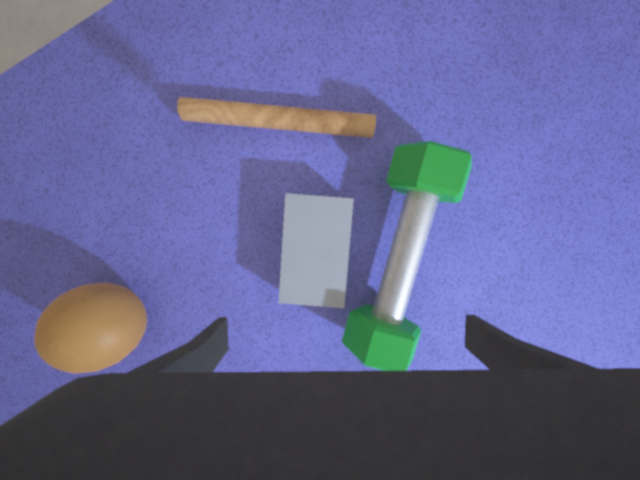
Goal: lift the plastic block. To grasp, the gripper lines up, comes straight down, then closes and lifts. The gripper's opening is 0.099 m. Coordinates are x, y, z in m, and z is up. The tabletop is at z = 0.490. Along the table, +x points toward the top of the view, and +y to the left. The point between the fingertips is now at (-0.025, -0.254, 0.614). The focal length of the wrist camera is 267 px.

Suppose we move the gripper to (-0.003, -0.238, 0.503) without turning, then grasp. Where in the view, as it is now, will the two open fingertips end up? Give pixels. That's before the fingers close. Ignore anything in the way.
(253, 247) and (373, 246)

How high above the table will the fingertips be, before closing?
0.013 m

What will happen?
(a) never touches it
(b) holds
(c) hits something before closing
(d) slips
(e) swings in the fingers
b

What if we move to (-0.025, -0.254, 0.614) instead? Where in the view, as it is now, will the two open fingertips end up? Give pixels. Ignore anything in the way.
(226, 333) and (463, 331)

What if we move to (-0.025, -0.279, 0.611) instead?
(287, 330) and (517, 328)

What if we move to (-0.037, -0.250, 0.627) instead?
(205, 378) and (469, 376)

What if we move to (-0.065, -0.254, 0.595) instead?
(243, 391) and (440, 389)

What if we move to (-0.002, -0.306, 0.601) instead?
(349, 272) and (565, 270)

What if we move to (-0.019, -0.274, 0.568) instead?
(288, 288) and (457, 286)

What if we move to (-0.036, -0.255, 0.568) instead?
(256, 317) and (423, 315)

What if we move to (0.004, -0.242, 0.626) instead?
(180, 270) and (451, 267)
